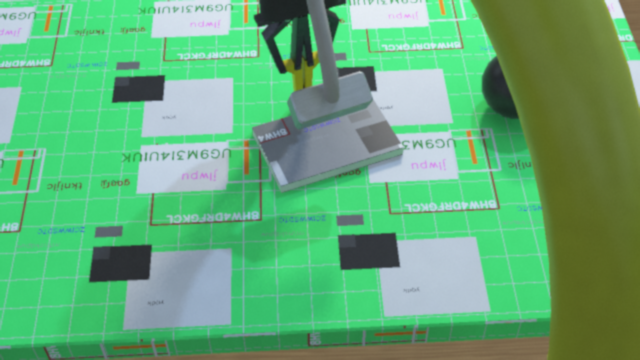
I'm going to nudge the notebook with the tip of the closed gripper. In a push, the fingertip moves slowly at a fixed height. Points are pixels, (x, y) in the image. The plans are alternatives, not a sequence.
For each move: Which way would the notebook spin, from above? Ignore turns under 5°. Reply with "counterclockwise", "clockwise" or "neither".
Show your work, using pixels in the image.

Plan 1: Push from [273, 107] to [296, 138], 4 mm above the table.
Center of mass: [326, 140]
Looking along the push, its line passes 24 mm right of the center of mass.
Pushing on the right turns it counterclockwise.
Answer: counterclockwise

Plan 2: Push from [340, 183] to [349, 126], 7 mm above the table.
Center of mass: [326, 140]
Looking along the push, its line passes 20 mm right of the center of mass.
Pushing on the right turns it counterclockwise.
Answer: counterclockwise
